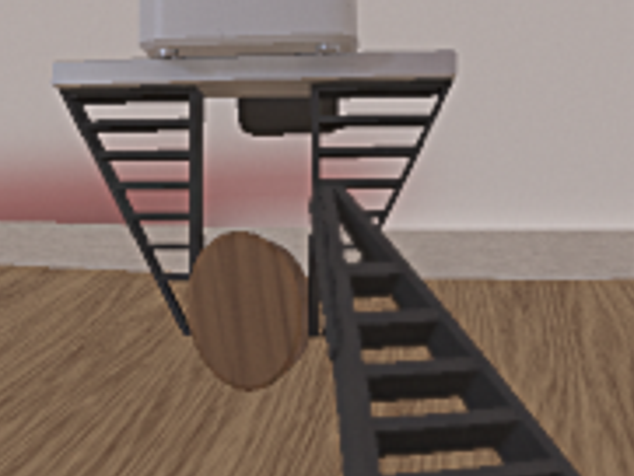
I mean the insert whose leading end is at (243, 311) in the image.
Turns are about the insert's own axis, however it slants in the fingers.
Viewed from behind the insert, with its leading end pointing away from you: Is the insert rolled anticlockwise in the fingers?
No
